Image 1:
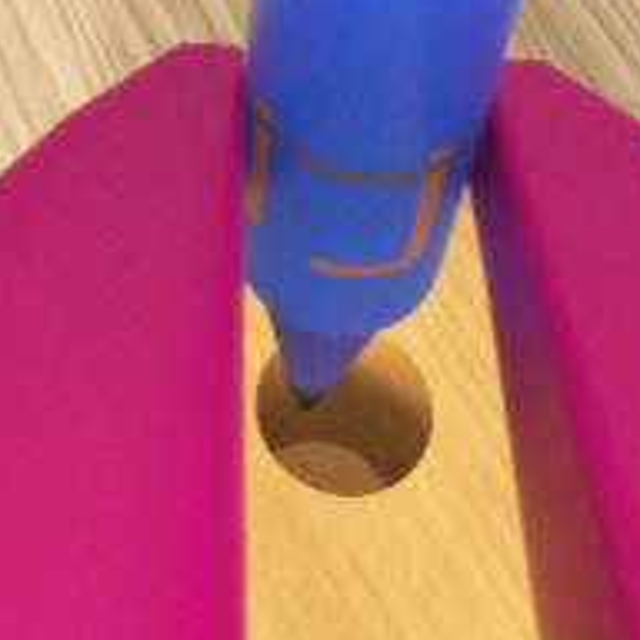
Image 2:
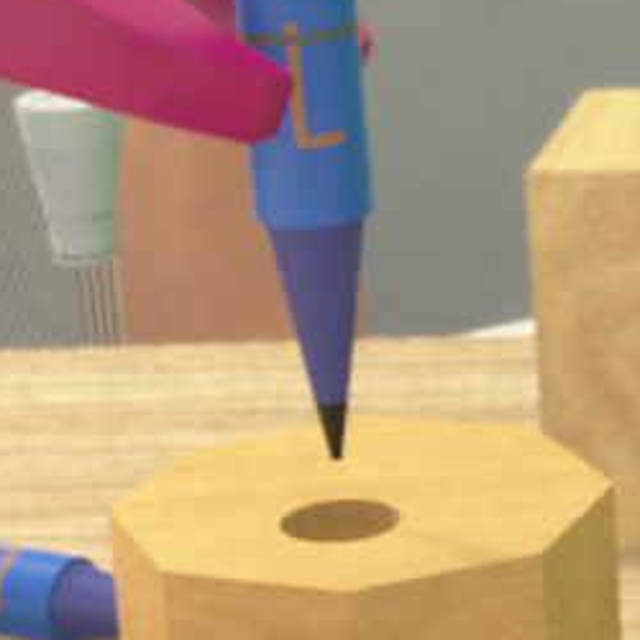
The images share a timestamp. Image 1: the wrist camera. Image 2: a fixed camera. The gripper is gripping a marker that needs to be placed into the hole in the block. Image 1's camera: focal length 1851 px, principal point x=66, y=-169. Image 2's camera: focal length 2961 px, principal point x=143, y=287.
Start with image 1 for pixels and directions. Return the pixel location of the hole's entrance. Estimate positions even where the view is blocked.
x=343, y=408
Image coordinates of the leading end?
x=305, y=402
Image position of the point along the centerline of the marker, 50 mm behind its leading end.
x=359, y=115
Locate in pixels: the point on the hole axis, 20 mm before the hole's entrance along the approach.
x=365, y=314
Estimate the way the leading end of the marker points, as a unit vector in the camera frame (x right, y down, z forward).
[0.03, 0.61, 0.79]
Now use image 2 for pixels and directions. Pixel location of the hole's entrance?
x=340, y=520
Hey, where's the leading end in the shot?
x=336, y=459
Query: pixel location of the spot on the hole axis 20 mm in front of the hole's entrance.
x=328, y=369
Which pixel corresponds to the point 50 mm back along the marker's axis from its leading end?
x=302, y=73
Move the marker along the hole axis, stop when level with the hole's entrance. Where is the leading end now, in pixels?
x=340, y=508
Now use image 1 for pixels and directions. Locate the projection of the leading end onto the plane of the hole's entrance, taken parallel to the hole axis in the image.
x=300, y=431
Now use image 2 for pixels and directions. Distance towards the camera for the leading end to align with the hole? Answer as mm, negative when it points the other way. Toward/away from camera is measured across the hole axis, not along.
+4.4
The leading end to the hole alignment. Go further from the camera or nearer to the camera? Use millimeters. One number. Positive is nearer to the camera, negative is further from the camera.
+4.4
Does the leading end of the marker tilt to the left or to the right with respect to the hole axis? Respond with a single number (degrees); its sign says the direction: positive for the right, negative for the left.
+1
